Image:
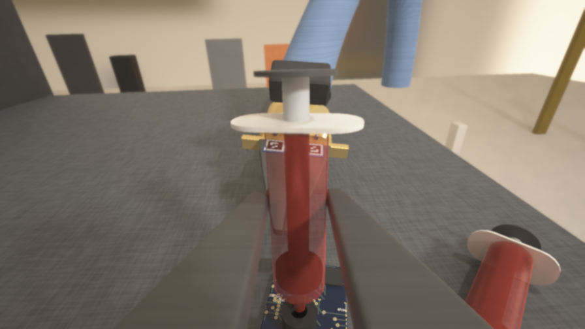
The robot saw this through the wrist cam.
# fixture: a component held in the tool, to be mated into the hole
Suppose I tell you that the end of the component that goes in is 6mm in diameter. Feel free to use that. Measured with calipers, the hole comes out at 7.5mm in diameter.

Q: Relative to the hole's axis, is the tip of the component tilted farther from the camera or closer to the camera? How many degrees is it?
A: closer, 6.5 deg
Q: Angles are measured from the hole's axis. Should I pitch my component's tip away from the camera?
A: Yes.
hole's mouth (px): (298, 310)
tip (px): (299, 307)
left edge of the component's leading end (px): (294, 307)
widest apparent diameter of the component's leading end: 11 px
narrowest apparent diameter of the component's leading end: 9 px
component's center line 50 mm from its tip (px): (297, 206)
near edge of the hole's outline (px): (299, 318)
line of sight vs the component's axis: 40.2 deg
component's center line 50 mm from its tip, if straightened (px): (297, 216)
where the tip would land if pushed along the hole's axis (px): (299, 310)
